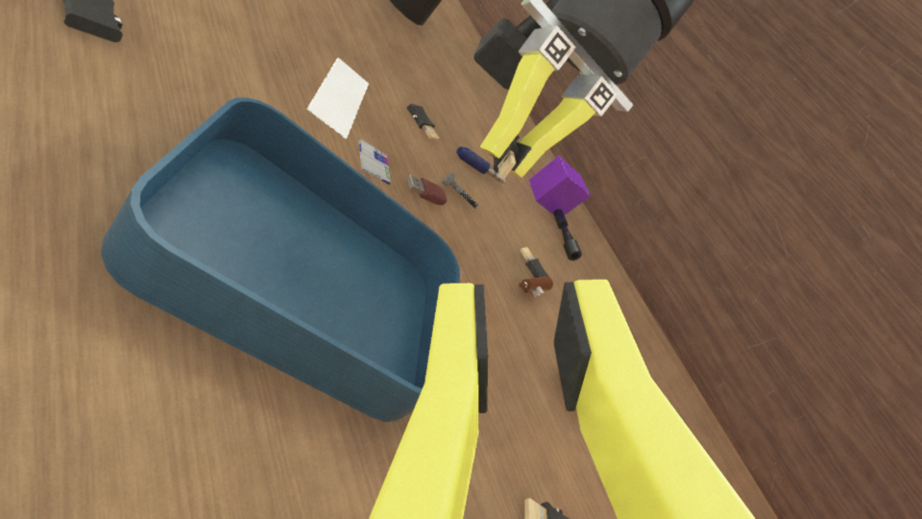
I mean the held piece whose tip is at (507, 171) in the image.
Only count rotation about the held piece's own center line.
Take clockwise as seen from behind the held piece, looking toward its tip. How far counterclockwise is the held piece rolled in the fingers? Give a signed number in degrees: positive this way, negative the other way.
-12

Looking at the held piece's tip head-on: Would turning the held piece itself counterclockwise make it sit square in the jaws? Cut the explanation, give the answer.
No

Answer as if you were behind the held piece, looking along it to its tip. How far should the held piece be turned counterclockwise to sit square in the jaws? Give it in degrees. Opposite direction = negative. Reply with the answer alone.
12

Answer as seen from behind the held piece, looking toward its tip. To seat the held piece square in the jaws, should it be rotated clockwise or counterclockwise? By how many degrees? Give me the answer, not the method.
Counterclockwise, 12°
